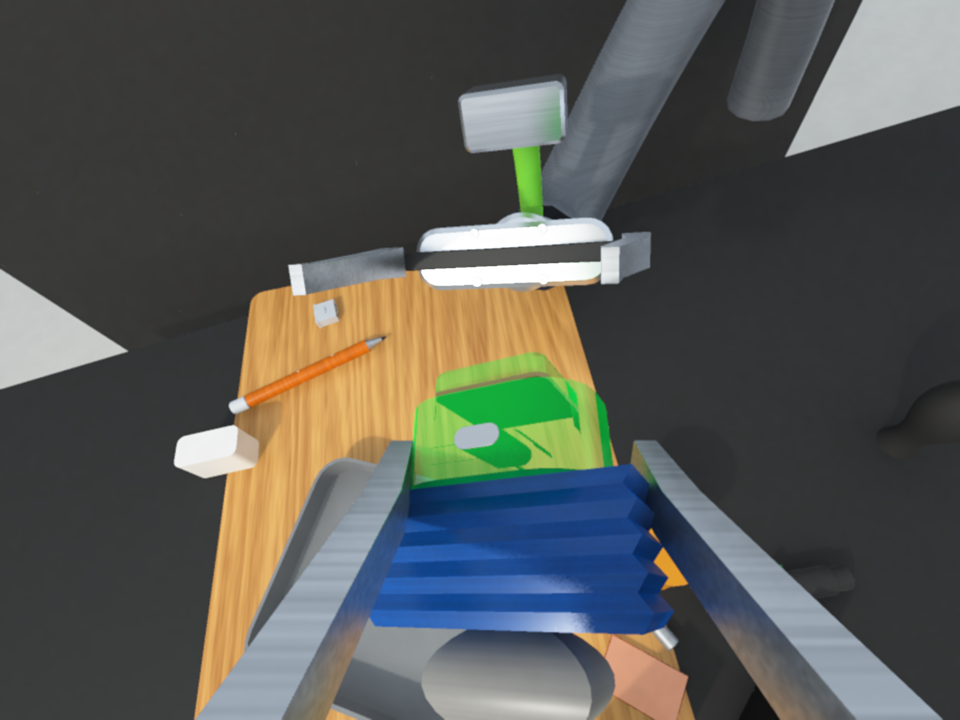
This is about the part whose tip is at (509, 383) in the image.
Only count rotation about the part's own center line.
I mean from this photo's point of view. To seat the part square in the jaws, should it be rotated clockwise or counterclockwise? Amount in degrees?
27° clockwise

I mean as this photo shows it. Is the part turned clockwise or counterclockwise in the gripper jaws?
counterclockwise

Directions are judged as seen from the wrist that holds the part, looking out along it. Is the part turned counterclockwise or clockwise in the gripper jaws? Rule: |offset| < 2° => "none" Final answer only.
counterclockwise

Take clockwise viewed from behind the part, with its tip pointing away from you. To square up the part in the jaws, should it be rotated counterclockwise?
no
